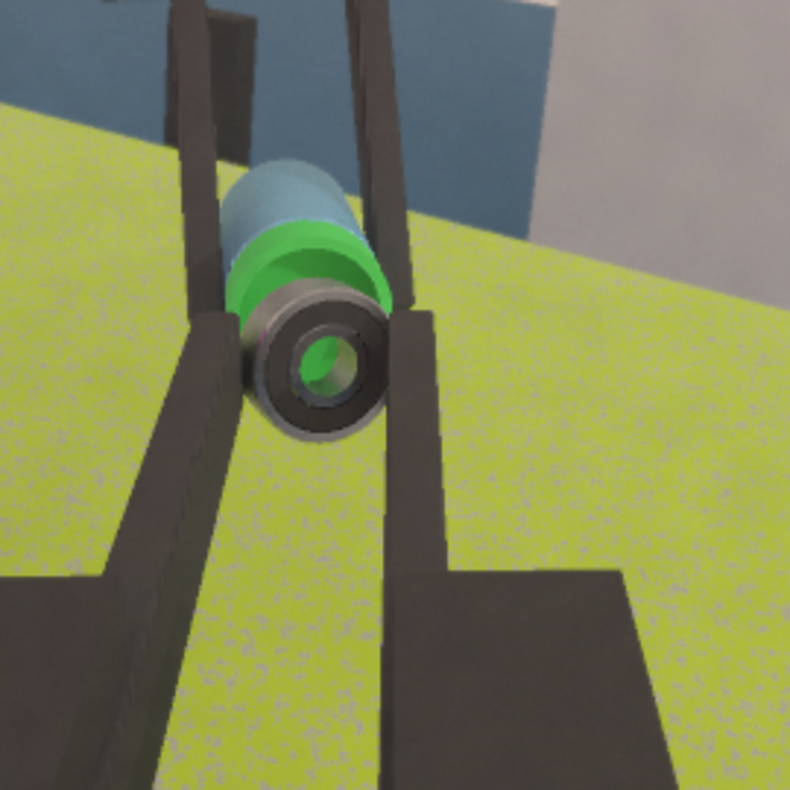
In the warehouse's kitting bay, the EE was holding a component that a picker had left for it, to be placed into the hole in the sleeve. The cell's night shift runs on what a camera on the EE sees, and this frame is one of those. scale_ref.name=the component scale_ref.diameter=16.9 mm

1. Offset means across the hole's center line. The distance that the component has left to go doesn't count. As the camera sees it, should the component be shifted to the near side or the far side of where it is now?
the far side
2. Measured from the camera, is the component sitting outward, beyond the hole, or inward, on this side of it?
Inward
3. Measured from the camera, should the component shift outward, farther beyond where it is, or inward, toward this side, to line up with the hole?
Outward
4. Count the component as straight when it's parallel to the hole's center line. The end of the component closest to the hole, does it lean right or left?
It leans left.
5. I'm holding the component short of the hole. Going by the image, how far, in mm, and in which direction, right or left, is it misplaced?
1.2 mm, left
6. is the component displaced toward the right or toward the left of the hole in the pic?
toward the left
